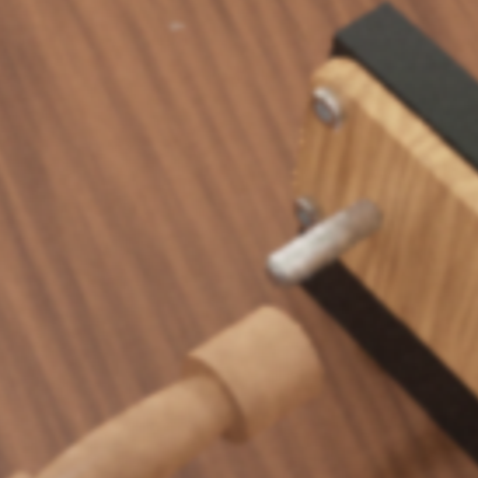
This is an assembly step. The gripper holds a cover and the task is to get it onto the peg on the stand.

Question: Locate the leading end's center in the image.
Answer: [290, 349]
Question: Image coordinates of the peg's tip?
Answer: [272, 277]
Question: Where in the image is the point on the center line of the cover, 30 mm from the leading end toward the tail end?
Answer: [114, 465]
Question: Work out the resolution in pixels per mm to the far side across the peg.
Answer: 3.1
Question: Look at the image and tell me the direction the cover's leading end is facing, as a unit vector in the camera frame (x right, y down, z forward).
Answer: [0.82, -0.47, 0.33]
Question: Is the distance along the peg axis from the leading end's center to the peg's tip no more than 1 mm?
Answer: no
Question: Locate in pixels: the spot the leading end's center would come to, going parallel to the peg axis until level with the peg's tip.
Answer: [327, 325]
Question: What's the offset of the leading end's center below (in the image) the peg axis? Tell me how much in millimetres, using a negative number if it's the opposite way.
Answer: 9.5
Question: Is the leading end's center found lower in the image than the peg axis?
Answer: yes
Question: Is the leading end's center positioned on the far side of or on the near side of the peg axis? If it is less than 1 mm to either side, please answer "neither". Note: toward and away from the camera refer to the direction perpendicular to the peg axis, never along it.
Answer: near side
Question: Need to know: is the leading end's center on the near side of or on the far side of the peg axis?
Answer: near side
